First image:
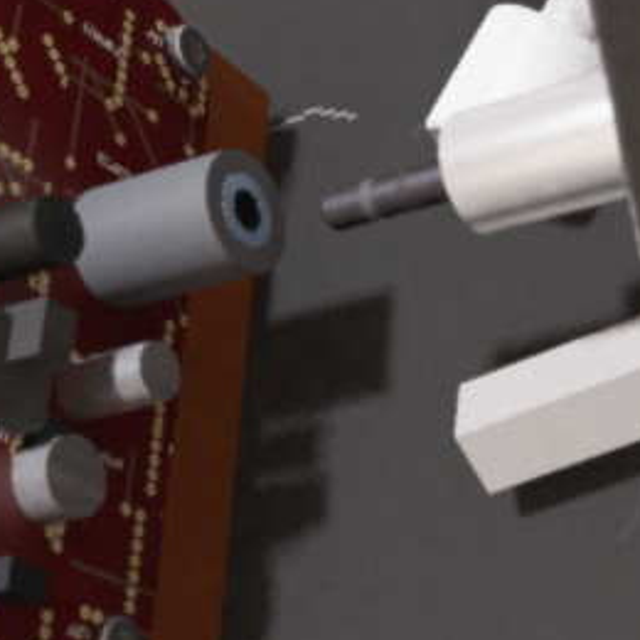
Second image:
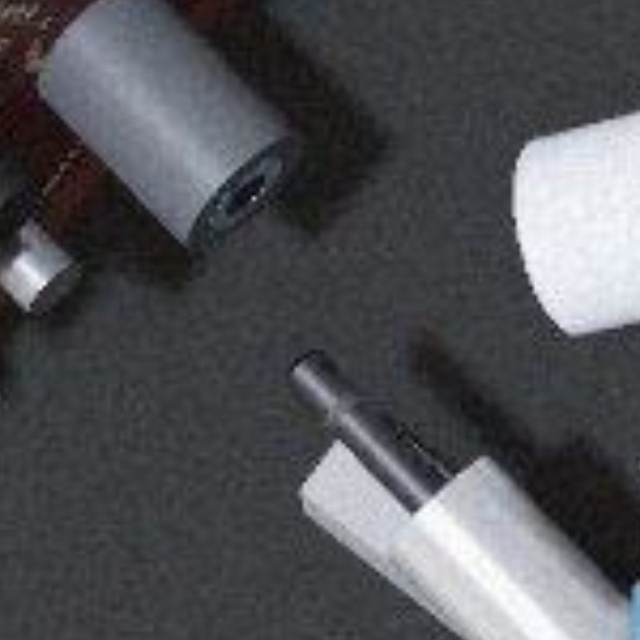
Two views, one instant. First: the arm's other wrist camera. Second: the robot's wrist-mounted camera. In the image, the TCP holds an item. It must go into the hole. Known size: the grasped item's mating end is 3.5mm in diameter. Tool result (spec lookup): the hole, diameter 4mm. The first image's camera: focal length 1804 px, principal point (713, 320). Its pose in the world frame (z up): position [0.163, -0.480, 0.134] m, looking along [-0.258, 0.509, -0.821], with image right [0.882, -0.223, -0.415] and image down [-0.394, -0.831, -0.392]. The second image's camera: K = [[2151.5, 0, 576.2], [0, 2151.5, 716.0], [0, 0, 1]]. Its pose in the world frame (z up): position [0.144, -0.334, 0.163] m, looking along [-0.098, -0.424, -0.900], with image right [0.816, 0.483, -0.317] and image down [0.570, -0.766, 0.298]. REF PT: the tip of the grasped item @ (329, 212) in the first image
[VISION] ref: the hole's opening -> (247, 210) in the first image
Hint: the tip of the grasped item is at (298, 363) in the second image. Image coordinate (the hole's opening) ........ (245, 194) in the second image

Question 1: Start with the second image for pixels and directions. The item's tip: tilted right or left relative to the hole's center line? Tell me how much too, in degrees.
0°
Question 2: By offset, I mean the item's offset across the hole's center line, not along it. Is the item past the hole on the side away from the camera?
No
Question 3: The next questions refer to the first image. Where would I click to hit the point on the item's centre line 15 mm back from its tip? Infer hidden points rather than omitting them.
(483, 169)
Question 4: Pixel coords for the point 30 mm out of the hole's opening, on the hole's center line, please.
(543, 126)
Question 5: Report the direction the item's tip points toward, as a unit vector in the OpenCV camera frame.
[-0.91, 0.21, 0.36]
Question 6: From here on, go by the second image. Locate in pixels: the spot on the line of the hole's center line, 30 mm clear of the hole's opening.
(541, 500)
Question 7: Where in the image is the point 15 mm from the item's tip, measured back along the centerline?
(447, 516)
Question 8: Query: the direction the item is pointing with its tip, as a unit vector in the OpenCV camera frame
[-0.70, -0.72, 0.01]
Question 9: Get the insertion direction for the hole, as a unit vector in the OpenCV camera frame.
[-0.70, -0.72, 0.01]
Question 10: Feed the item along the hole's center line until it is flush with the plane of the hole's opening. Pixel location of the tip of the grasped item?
(186, 247)
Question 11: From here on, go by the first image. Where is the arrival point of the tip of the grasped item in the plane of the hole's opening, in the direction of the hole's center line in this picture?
(220, 242)
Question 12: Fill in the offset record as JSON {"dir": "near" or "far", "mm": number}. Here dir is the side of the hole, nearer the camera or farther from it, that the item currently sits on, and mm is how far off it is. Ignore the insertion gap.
{"dir": "near", "mm": 5}
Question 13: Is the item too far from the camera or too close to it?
Too close to the camera, by 5 mm.
